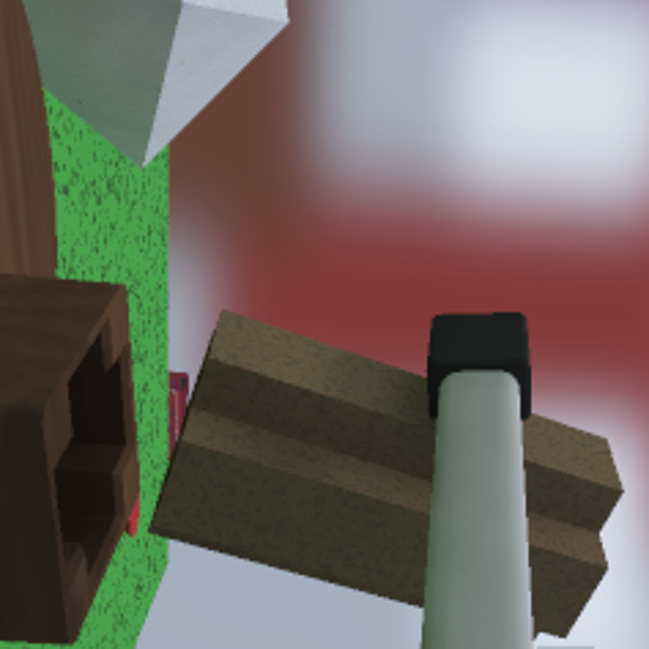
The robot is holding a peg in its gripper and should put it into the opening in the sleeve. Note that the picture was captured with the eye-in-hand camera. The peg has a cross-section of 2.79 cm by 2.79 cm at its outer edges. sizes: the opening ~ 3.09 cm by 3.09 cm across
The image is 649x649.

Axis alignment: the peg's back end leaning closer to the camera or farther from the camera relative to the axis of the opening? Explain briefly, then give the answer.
If it were straight, the peg would be seen about 79° from end-on
It's seen about 91° from end-on
Its back end leans 91 - 79 = 12° farther from the camera, so its tip points closer to the camera
So: Farther
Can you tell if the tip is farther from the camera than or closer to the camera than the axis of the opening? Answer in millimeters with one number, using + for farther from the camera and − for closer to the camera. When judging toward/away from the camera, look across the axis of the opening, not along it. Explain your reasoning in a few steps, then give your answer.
Tip at (184, 421), opening at (99, 457)
Gap along the axis ≈ 11.5 mm
Pushed straight in, it lands at (94, 414)
Its miss has a component of 8.8 px closer to the camera
Scale that way ≈ 2.14 px/mm
Offset = 8.8 / 2.14 = 4.1 mm
So: -4.1
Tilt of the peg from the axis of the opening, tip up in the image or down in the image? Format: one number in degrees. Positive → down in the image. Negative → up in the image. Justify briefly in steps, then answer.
Tip at (184, 421)
50 mm back along its center line: (531, 527)
If it were straight, that would be at (565, 449)
The difference has a component of 81.0 px down in the image
At about 7.27 px/mm, that's 81.0 / 7.27 = 11.1 mm
Its back end leans asin(11.1 / 50) = 13° that way, so its tip points up in the image
So: -13
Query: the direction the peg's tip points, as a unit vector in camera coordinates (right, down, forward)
[-0.91, -0.30, -0.27]
